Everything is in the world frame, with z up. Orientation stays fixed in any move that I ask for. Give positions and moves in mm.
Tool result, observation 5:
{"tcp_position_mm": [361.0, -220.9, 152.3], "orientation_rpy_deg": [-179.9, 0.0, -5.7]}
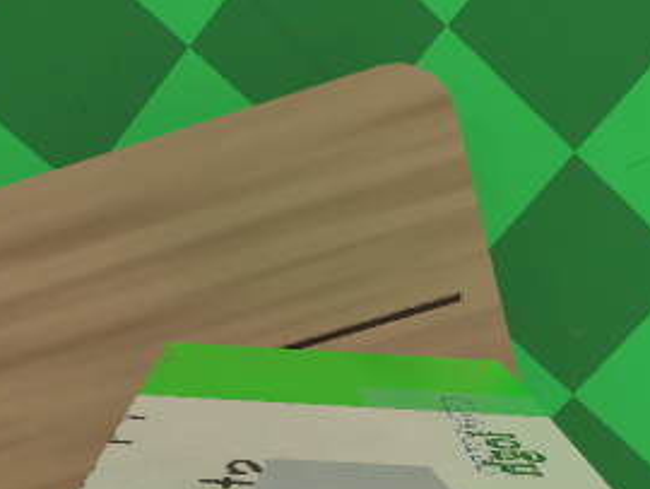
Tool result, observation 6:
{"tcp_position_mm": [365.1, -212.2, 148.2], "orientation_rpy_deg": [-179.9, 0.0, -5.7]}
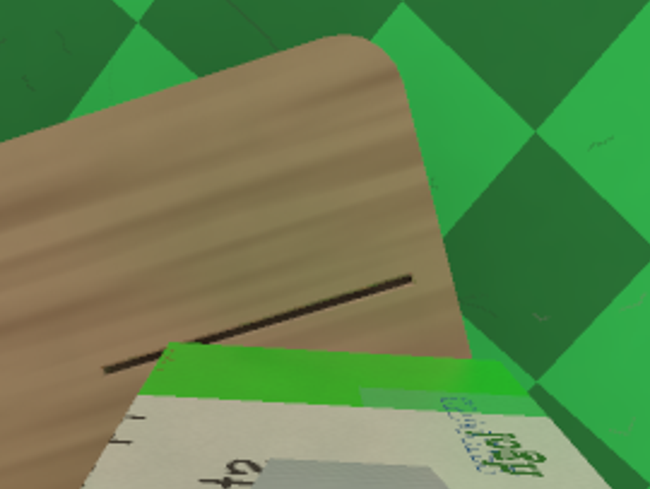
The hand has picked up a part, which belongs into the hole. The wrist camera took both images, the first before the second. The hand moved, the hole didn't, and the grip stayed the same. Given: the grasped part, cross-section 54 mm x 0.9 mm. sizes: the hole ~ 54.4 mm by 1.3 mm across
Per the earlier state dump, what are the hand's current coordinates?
[365.1, -212.2, 148.2]
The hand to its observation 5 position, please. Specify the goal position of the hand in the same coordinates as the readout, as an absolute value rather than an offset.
[361.0, -220.9, 152.3]
